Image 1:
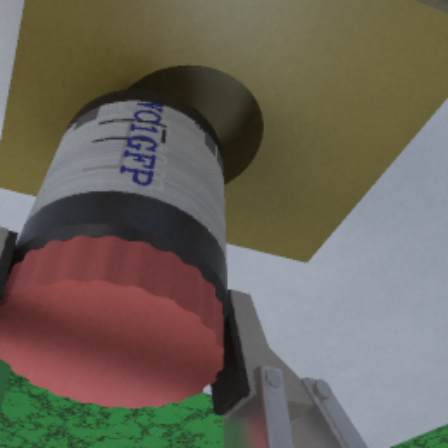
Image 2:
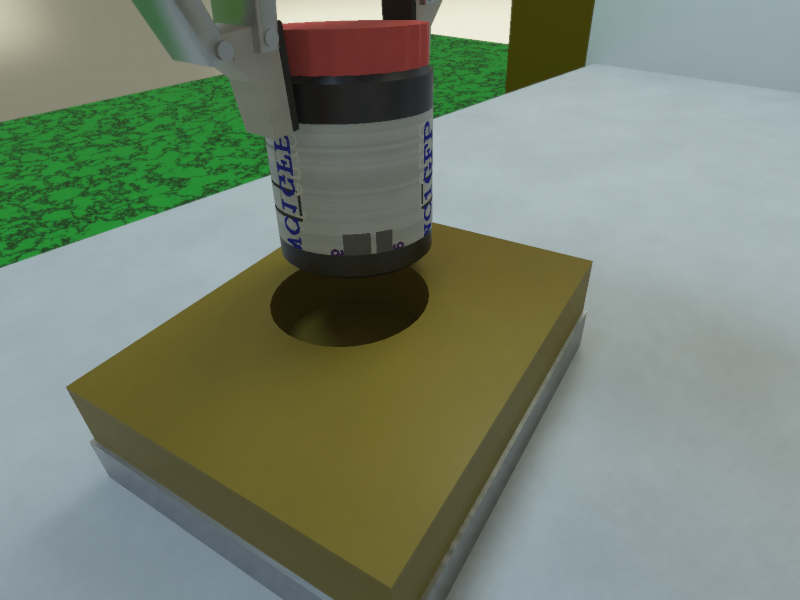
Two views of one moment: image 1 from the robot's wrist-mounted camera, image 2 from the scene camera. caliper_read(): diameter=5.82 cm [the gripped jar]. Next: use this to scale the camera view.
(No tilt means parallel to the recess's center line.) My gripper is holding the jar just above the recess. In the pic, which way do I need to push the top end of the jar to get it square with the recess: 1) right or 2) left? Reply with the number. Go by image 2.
2
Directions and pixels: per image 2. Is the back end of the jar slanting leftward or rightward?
It slants rightward.
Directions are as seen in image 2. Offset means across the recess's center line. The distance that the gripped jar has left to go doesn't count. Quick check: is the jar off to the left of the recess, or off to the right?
It's off to the right.
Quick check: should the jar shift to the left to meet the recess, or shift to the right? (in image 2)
It should shift to the left.
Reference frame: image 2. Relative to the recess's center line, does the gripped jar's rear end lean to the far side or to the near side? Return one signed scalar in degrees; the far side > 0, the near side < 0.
5
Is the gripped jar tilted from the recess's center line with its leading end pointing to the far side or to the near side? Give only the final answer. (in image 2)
Near side
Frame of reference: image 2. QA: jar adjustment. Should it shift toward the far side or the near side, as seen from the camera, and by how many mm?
Near side, 15.6 mm
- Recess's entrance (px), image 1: (185, 137)
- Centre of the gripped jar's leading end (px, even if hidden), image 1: (142, 157)
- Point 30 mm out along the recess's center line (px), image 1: (190, 187)
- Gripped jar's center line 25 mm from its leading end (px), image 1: (134, 202)
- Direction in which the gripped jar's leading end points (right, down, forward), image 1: [0.09, -0.62, 0.78]
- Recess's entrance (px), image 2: (349, 295)
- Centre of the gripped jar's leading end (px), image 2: (357, 246)
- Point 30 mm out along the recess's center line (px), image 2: (341, 225)
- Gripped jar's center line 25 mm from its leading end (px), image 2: (353, 184)
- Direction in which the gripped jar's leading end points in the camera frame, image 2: [0.02, 0.87, 0.50]
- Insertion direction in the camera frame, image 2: [0.04, 0.81, 0.58]
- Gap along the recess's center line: 12.0 mm
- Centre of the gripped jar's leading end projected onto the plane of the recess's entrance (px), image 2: (360, 272)
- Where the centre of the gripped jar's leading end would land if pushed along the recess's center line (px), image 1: (143, 138)
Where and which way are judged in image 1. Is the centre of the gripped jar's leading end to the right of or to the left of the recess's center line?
Left
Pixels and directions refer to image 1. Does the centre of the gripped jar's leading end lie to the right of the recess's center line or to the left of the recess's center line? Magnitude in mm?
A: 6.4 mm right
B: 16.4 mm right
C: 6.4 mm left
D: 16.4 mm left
D
